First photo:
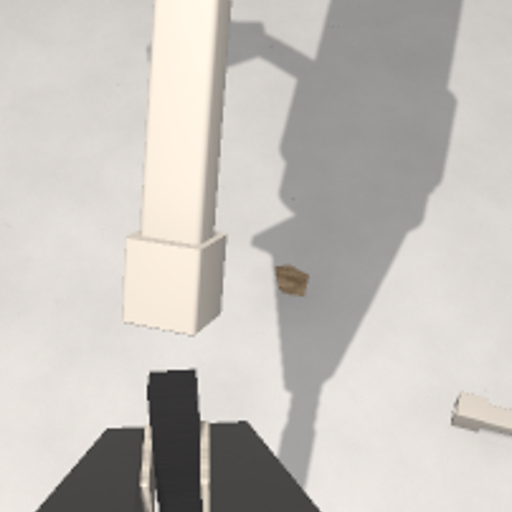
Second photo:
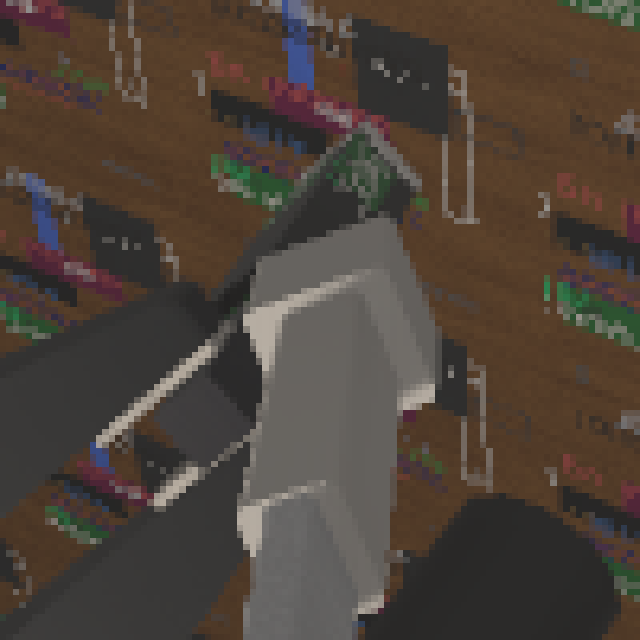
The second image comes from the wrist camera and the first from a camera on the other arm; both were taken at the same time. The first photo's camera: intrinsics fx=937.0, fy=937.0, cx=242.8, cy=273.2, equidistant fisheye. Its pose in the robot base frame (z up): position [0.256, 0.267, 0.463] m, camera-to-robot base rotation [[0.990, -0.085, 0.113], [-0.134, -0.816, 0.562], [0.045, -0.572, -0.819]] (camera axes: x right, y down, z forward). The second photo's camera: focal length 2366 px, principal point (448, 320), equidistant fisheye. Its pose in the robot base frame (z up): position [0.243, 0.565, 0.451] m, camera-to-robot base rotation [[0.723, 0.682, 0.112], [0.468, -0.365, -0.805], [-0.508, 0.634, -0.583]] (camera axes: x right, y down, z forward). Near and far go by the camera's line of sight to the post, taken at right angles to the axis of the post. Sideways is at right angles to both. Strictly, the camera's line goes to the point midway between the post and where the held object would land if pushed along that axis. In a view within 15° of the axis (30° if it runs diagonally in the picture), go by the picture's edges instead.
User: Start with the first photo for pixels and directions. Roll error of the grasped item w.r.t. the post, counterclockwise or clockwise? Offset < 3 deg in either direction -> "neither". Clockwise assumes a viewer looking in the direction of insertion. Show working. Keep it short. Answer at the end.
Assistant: Across its leading end, its midline runs from (136, 311) to (208, 325)
Matched to the post, that would run from (132, 315) to (211, 320)
So it's rolled about 21° clockwise
Answer: Clockwise

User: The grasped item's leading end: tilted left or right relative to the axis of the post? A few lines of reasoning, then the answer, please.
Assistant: Leading end at (172, 318)
50 mm back along its center line: (189, 54)
If it were straight, that would be at (153, 54)
The difference has a component of 35.5 px right
At about 5.56 px/mm, that's 35.5 / 5.56 = 6.4 mm
Its back end leans asin(6.4 / 50) = 7° that way, so its leading end points left
Answer: Left

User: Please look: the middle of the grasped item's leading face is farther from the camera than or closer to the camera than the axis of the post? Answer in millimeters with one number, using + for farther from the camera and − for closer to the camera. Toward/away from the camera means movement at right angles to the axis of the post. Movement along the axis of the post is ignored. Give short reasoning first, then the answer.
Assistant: The first photo: leading end at (172, 318), post at (172, 379)
The second photo: leading end at (348, 299), post at (203, 422)
Let g be the gap along the axis, d the offset away from the first photo's camera, and s the offset to the right in the first photo
s ≈ 0.9 mm
In the first photo it looks 11.6 mm out along the axis: 0.92 g + 0.38 d = 11.6
In the second photo it looks -19.0 mm out along the axis: 0.36 g - 0.91 d + 0.2 s = -19.0
Solving: g = 3.4 mm, d = 22.4 mm
Answer: 22.4
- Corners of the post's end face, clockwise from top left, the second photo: (151, 417), (205, 371), (256, 428), (201, 473)
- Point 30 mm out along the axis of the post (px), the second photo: (143, 516)
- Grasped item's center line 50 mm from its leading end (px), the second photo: (319, 503)
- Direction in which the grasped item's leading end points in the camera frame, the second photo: [0.01, -0.35, 0.94]
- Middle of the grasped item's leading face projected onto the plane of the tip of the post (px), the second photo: (353, 291)
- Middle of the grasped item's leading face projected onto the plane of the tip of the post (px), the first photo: (173, 334)

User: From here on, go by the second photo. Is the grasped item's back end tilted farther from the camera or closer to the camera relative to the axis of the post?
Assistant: Farther

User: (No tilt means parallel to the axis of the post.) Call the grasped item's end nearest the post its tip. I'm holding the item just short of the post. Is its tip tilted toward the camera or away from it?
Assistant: Toward the camera.
